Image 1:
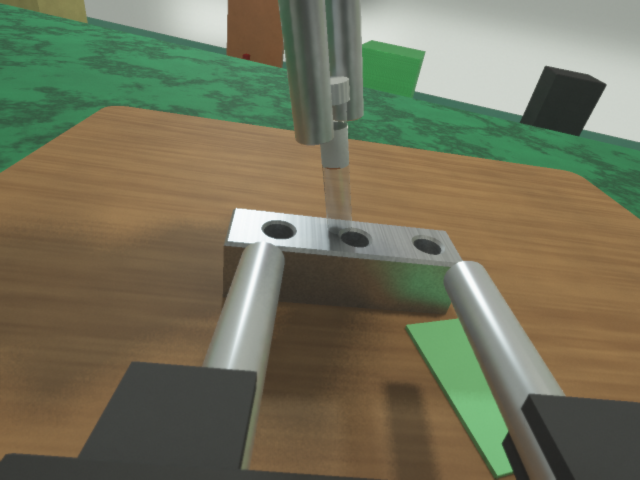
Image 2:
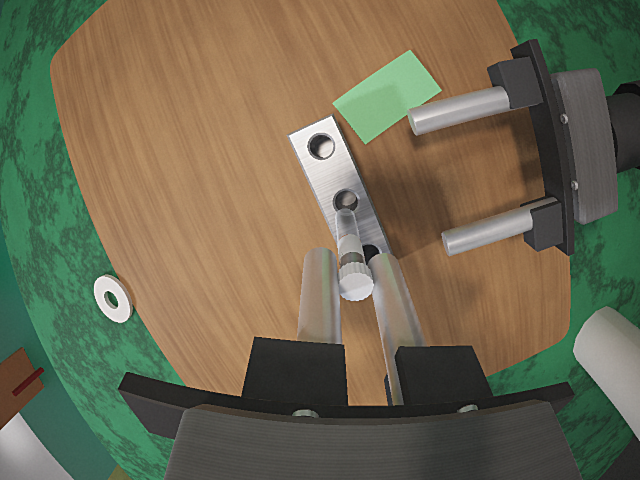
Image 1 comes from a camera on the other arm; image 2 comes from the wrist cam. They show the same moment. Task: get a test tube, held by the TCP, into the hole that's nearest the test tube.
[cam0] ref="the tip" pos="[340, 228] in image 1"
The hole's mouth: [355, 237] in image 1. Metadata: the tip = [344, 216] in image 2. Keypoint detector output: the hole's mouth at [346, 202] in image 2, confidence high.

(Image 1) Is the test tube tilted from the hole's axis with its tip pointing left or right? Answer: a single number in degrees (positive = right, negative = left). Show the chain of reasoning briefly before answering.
Tip at [340, 228]
30 mm back along its center line: [335, 164]
If it were straight, that would be at [353, 164]
The difference has a component of 17.9 px left
At about 2.53 px/mm, that's 17.9 / 2.53 = 7.1 mm
Its tail end leans asin(7.1 / 30) = 14° that way, so its tip points right
Final answer: 14
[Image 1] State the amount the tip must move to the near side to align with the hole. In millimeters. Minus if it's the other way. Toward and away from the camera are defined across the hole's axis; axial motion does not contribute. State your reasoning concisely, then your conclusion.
Tip at [340, 228], hole at [355, 237]
Gap along the axis ≈ 1.3 mm
Pushed straight in, it lands at [339, 230]
Its miss has a component of 2.6 px to the far side
Scale that way ≈ 1.21 px/mm
Offset = 2.6 / 1.21 = 2.1 mm
Final answer: 2.1
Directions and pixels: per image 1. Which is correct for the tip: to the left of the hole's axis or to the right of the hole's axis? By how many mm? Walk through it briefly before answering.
Tip at [340, 228], hole at [355, 237]
Gap along the axis ≈ 1.3 mm
Pushed straight in, it lands at [339, 230]
Its miss has a component of 17.1 px left
Scale that way ≈ 2.3 px/mm
Offset = 17.1 / 2.3 = 7.4 mm
Final answer: left, 7.4 mm
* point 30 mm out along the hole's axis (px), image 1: [371, 174]
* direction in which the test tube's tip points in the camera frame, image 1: [0.09, 0.83, 0.55]
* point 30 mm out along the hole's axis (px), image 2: [346, 213]
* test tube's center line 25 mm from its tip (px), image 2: [348, 239]
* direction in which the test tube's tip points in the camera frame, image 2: [0.01, -0.50, 0.87]
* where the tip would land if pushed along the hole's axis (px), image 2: [344, 216]
